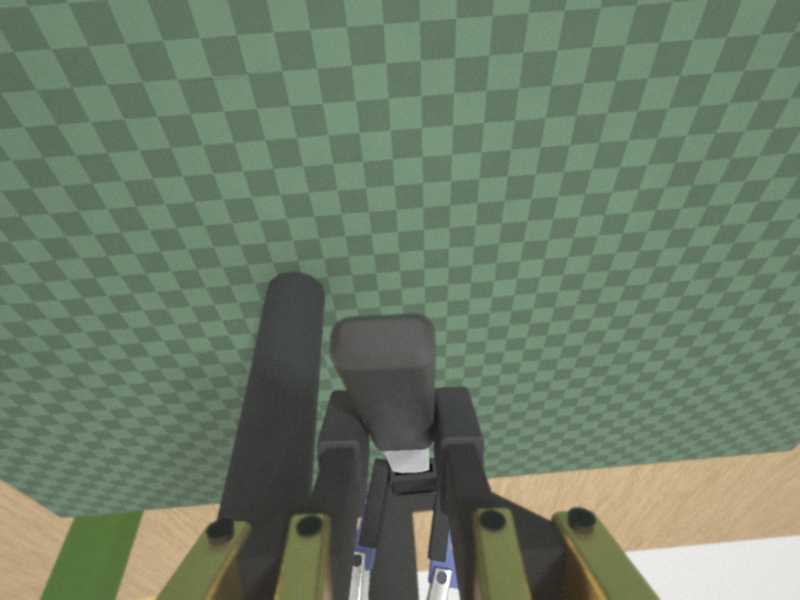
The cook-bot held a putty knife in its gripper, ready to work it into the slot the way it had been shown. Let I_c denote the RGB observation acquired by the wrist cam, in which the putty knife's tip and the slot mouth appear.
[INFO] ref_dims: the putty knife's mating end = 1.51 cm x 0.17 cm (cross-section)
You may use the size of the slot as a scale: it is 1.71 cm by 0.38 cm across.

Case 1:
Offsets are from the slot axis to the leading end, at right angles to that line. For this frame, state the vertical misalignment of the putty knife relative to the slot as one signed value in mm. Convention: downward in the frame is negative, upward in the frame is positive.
-2.0 mm
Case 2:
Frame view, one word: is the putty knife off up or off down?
down
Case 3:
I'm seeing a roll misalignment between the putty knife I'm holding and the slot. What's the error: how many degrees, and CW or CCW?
4° CW
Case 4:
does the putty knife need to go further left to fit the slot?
no
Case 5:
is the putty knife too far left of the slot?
yes
